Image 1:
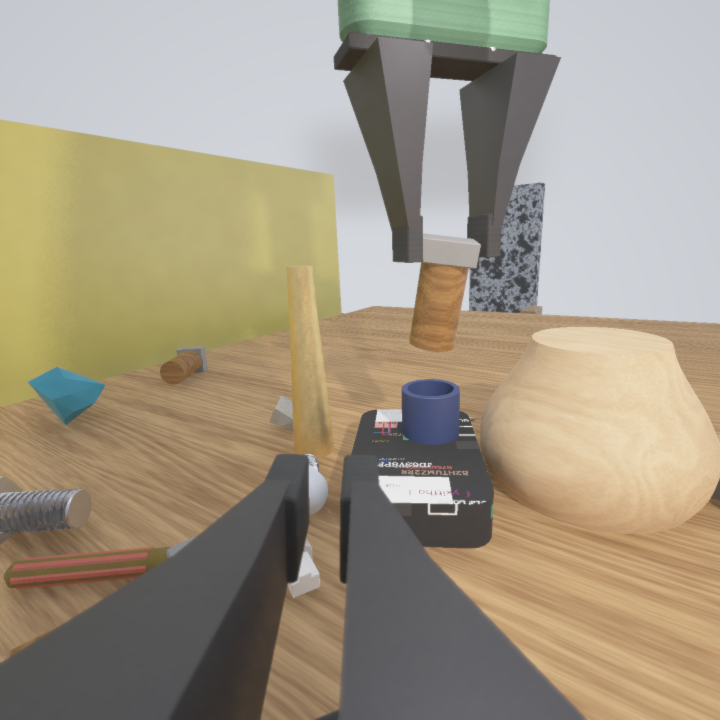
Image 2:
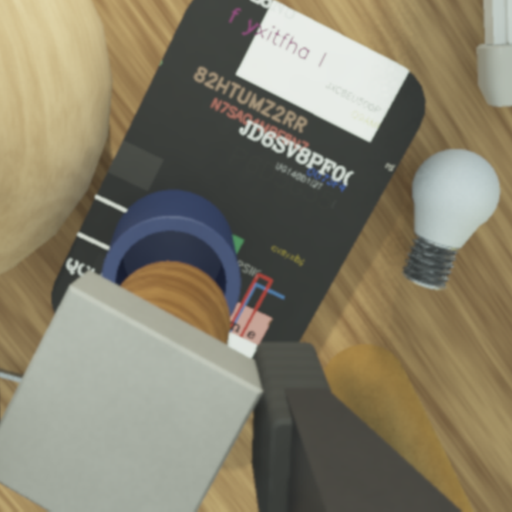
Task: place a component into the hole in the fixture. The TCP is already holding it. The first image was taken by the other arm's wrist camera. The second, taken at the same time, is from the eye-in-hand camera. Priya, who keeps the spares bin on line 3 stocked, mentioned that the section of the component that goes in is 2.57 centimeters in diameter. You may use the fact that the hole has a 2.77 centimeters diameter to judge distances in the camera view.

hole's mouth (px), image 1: (430, 388)
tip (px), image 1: (431, 343)
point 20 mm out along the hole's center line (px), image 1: (430, 355)
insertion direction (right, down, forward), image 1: [0.05, 0.96, 0.27]
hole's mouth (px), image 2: (170, 284)
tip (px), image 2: (169, 321)
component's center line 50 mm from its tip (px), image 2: (127, 407)
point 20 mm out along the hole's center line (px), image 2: (169, 315)
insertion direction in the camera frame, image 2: [0.00, -0.20, 0.98]
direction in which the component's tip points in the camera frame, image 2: [0.10, -0.05, 0.99]
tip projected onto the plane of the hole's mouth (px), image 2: (172, 277)
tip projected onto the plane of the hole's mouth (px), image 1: (431, 389)
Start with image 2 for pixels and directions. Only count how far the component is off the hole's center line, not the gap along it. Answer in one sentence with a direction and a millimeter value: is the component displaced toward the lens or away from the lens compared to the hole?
It is displaced 1.8 mm toward the lens.
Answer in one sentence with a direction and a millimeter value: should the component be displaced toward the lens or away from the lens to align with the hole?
It should be displaced 1.8 mm away from the lens.
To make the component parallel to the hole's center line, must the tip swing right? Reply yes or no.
no
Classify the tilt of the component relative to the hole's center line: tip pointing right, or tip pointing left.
right
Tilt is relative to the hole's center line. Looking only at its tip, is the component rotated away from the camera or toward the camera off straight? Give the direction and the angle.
Away from the camera, 8°
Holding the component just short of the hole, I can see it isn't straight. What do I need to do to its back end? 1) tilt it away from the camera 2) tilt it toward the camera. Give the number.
1
